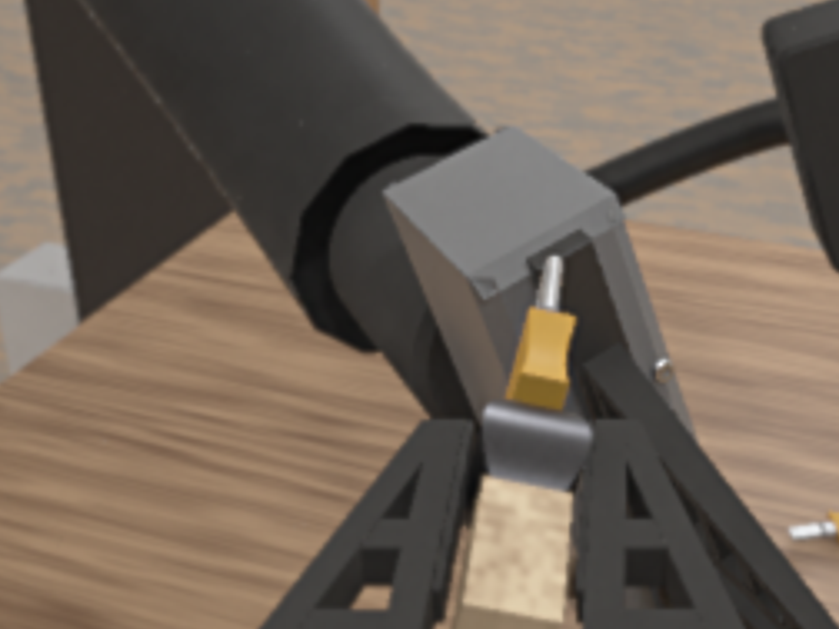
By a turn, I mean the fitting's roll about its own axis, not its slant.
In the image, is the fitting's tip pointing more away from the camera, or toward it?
Away
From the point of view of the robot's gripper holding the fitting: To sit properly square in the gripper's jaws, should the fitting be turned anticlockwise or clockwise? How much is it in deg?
Anticlockwise, 15 deg
